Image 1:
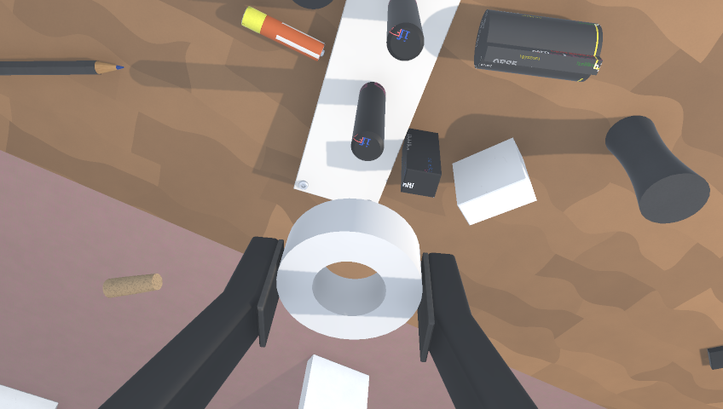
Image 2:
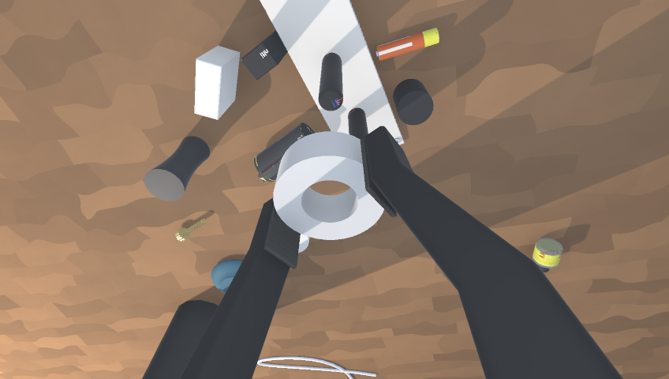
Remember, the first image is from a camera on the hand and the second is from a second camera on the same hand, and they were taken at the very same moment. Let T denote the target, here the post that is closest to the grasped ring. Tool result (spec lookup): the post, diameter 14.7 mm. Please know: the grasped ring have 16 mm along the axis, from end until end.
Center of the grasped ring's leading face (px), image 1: [353, 253]
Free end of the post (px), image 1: [367, 148]
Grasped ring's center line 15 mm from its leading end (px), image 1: [349, 287]
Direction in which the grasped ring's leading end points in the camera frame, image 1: [0.06, -0.55, 0.83]
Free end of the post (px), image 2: [330, 100]
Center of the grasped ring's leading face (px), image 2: [330, 175]
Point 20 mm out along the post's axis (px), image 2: [330, 116]
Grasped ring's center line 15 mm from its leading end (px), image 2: [329, 200]
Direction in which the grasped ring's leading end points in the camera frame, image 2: [0.00, -0.64, 0.77]
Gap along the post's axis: 73.0 mm
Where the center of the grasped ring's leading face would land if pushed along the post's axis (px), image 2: [332, 99]
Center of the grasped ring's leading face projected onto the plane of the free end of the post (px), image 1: [364, 147]
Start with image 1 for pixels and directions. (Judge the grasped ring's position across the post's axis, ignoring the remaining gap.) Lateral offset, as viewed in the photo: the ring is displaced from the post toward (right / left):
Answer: Left
